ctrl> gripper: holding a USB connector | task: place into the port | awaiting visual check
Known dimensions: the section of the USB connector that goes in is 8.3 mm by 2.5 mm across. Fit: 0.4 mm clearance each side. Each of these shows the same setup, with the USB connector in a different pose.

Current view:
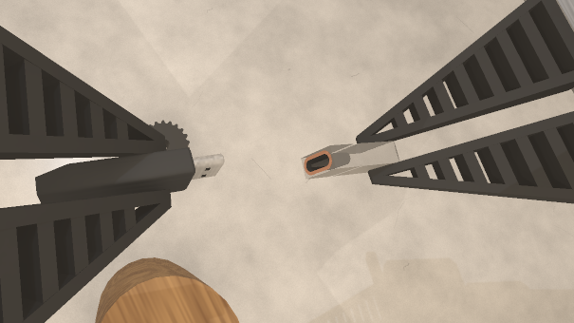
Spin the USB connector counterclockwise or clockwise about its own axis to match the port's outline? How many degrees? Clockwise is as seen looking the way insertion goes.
Clockwise, 10°
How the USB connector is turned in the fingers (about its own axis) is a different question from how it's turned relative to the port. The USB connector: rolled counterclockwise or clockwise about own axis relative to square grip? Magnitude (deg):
Counterclockwise, 20°

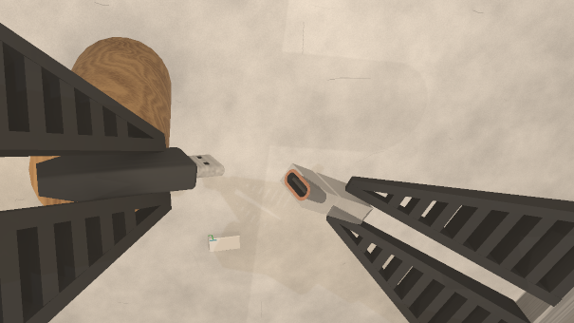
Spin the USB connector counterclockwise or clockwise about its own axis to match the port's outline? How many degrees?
Clockwise, 11°
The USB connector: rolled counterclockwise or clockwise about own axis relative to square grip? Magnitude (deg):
Clockwise, 26°

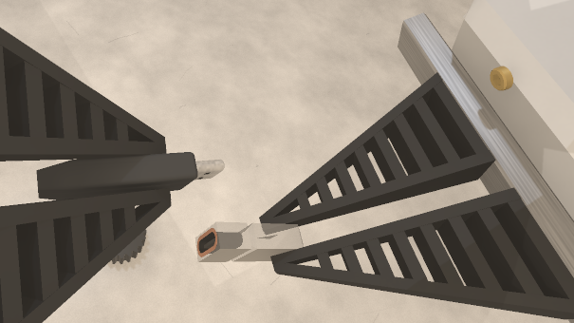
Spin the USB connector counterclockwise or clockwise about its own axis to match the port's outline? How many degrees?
Counterclockwise, 10°
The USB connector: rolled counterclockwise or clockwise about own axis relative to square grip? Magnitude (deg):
Counterclockwise, 13°
